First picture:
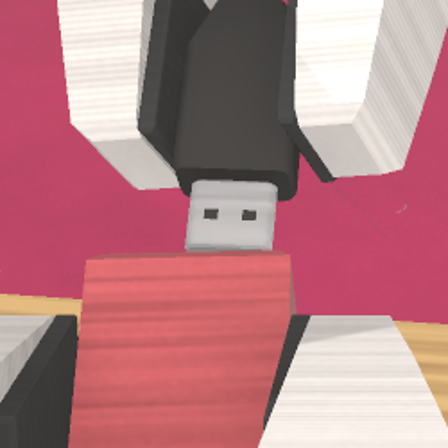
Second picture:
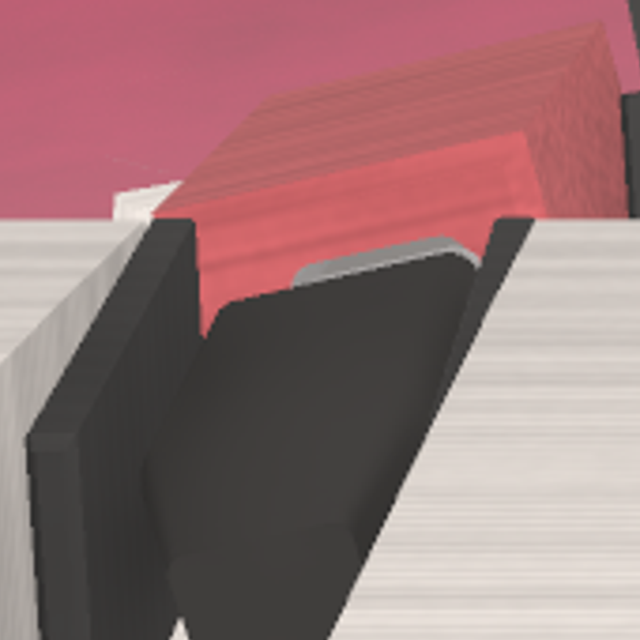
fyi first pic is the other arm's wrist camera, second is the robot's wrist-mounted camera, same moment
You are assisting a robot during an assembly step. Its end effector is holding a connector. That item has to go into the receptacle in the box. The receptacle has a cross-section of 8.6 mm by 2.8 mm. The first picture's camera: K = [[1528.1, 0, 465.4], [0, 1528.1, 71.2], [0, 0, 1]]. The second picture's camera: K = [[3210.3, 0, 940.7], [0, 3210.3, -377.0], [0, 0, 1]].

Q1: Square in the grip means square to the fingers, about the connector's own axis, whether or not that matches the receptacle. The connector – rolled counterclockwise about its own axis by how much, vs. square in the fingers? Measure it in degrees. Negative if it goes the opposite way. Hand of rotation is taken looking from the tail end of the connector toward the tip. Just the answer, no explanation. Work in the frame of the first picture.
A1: 13.6

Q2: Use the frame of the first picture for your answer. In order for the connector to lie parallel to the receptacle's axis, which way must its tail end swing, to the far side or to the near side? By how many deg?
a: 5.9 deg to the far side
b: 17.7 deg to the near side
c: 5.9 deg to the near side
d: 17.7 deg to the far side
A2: a

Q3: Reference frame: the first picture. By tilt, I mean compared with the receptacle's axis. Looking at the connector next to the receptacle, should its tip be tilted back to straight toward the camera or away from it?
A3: Its tip should be tilted back toward the camera.

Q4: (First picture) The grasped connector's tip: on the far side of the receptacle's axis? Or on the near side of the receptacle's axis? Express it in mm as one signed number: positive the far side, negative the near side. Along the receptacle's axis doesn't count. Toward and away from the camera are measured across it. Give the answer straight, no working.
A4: 0.4

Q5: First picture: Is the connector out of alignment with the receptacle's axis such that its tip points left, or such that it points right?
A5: Left

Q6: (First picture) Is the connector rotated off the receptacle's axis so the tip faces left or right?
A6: Left

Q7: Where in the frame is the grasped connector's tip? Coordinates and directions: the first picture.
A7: (228, 252)

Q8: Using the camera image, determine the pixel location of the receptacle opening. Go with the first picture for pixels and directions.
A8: (208, 280)

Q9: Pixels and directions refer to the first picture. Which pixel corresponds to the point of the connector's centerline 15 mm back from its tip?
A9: (242, 111)

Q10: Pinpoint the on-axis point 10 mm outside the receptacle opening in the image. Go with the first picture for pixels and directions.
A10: (212, 187)

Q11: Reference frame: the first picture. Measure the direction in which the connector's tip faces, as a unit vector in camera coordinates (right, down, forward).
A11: [-0.02, 0.88, -0.47]

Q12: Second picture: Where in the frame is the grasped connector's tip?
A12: (394, 284)

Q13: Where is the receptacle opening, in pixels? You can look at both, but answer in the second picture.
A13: (381, 279)

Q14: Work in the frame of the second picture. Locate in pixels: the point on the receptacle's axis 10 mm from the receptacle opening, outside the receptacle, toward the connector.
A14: (319, 362)

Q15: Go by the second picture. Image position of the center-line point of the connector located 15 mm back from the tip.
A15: (332, 445)

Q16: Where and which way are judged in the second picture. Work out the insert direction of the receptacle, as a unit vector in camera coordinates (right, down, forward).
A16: [0.09, -0.15, 0.98]

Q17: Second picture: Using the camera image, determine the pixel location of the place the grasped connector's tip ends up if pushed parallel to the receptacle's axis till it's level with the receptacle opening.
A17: (412, 259)

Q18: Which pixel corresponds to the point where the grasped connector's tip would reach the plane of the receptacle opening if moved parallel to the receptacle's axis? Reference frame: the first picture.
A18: (226, 282)
